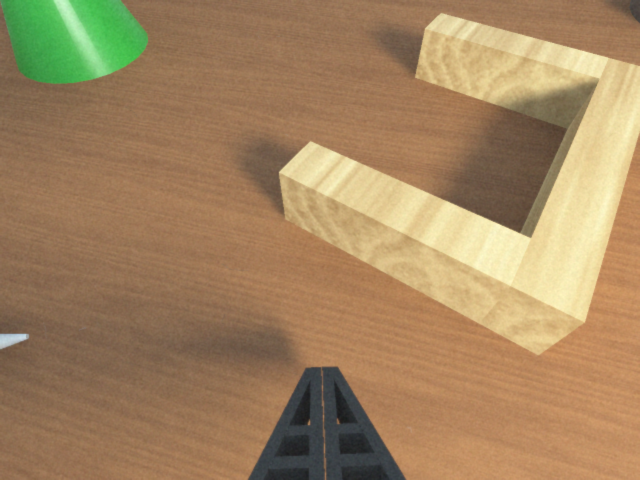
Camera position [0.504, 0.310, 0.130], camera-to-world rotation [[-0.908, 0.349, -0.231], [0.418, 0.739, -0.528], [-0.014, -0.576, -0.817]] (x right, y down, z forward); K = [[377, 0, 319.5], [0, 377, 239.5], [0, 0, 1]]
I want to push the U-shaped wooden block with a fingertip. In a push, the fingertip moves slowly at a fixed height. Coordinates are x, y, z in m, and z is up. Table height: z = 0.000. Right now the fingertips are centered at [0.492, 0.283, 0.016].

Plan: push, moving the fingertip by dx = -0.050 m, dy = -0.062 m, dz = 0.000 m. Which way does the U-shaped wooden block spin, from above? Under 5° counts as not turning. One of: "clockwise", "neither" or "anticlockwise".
clockwise

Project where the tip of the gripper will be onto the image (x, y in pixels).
[369, 186]

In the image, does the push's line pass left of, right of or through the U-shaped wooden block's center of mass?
Left of it

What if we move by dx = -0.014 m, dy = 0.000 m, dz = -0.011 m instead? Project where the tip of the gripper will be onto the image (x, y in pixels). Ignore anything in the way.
[361, 372]

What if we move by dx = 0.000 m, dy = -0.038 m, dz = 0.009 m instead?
[273, 267]

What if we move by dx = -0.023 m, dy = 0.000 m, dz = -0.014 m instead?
[385, 363]
